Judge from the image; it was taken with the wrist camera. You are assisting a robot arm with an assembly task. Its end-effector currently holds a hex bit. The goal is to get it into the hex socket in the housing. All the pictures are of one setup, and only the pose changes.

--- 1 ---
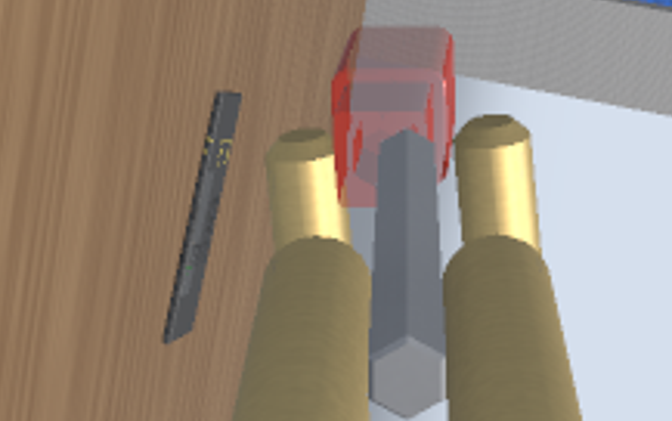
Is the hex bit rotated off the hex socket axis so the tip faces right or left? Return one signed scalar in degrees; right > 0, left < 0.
-4

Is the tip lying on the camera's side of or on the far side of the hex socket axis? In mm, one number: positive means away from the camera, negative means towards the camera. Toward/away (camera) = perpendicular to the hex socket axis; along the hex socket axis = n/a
-3.1

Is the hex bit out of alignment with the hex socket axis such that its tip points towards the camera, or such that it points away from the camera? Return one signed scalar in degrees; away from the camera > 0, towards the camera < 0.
4

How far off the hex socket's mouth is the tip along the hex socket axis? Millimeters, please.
5.0 mm

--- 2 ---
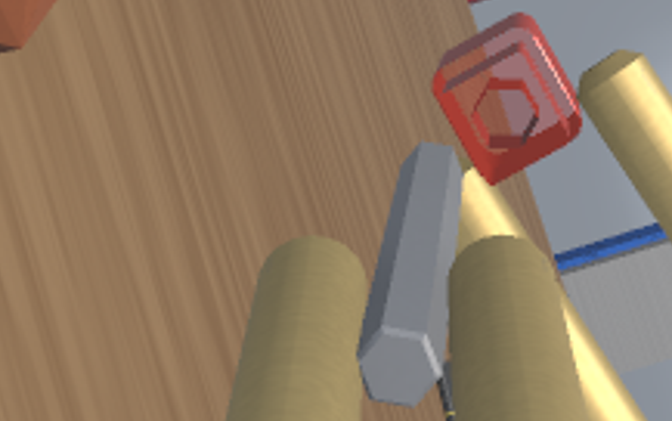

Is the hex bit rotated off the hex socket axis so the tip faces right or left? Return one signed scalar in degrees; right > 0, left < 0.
-1

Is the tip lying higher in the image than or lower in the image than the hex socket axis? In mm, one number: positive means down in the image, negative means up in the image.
4.8

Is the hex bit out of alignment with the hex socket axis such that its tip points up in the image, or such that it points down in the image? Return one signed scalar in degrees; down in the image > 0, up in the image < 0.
-6

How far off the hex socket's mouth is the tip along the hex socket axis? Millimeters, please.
Hard to tell from nearly end-on: probably 0 to 5 mm. A look from the side would help.

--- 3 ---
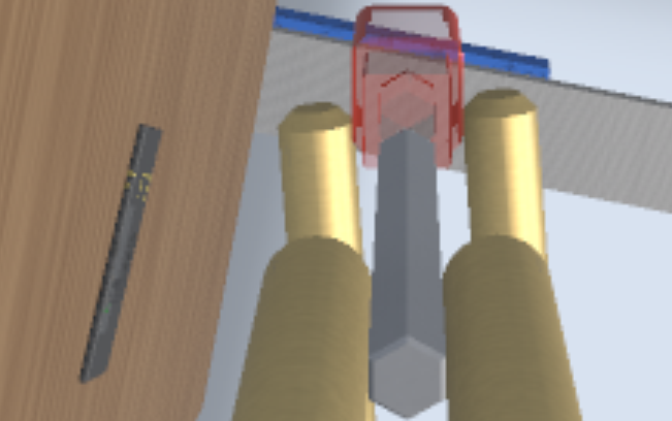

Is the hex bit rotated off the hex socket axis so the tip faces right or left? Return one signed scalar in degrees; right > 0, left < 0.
0

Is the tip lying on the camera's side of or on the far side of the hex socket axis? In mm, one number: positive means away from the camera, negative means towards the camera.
0.0

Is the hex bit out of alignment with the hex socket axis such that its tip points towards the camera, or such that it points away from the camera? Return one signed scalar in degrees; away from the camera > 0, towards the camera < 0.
0

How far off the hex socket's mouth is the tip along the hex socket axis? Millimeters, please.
11.0 mm

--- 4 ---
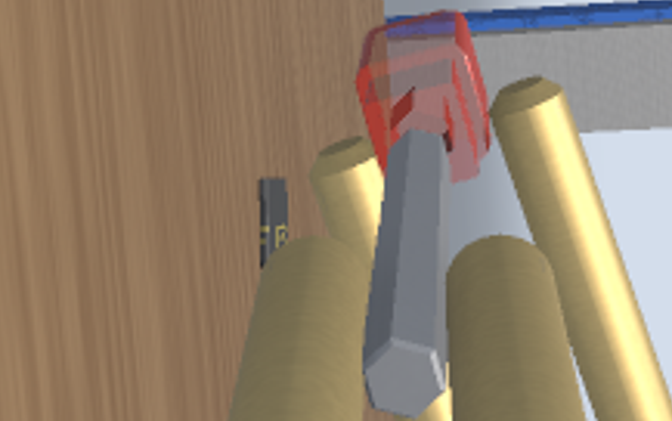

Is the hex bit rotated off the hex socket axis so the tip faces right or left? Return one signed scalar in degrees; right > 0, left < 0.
0

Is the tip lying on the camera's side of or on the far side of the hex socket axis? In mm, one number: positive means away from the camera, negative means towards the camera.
0.0

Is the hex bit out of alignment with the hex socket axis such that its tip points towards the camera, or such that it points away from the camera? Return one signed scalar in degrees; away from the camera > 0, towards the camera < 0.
0

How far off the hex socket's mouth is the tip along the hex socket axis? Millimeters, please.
4.4 mm

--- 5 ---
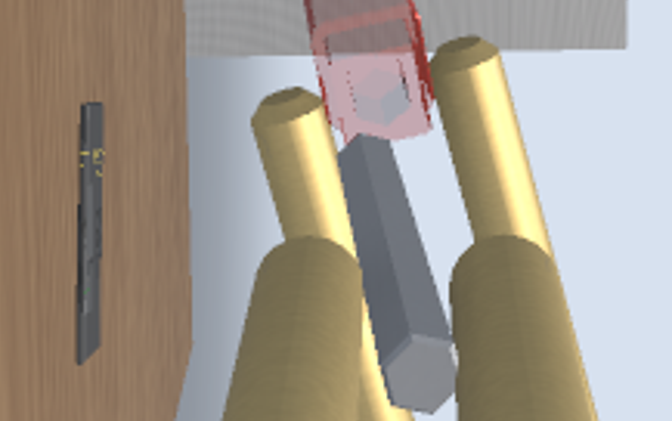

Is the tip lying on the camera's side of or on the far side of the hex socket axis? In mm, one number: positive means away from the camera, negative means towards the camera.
1.0

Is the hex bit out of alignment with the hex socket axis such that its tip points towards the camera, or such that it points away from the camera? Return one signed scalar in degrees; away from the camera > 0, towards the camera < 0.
5

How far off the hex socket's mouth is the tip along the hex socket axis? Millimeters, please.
12.4 mm

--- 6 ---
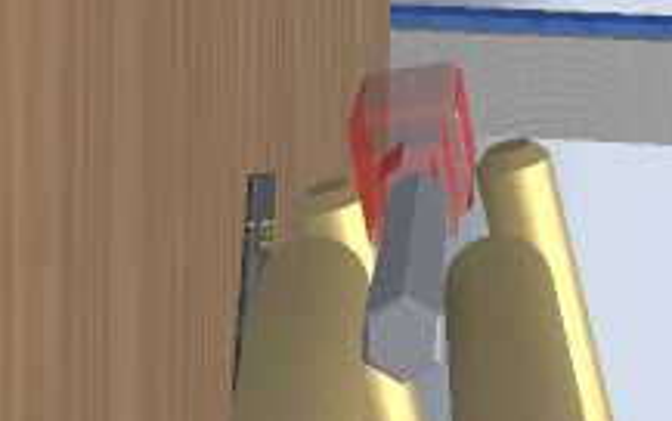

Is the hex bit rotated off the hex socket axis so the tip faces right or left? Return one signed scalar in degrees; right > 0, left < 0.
0

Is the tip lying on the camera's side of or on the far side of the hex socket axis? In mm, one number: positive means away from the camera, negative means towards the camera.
-2.9

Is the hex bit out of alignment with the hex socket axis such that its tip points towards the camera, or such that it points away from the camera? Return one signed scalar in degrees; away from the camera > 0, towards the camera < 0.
10

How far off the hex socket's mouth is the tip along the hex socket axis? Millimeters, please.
7.5 mm

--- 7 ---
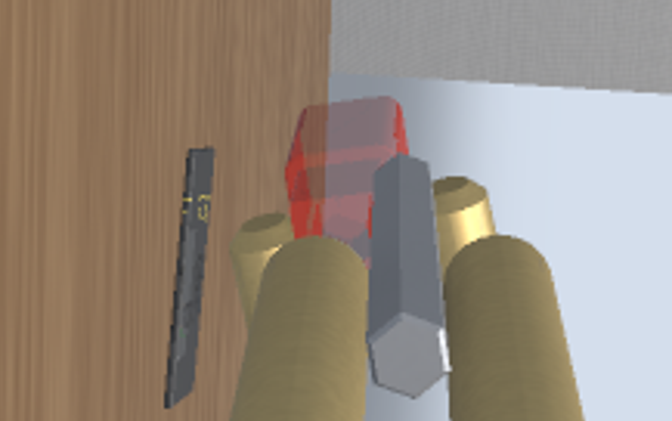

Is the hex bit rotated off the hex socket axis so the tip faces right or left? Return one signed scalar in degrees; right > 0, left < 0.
-1

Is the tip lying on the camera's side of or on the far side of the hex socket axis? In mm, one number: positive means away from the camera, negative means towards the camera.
-10.0

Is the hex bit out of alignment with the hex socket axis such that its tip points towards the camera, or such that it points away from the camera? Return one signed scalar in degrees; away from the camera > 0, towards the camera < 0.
9

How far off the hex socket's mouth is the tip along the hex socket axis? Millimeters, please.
5.2 mm

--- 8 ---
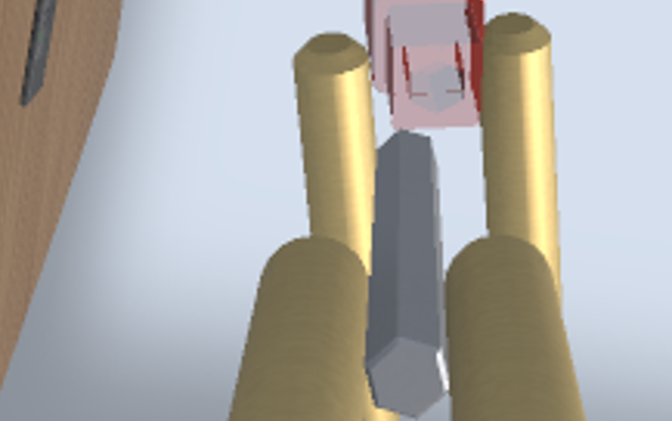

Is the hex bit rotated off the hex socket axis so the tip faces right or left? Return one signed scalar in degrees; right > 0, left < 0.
3

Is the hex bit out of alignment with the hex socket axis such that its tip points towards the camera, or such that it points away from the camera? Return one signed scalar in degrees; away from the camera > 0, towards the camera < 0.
17

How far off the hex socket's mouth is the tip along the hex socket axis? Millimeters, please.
11.7 mm
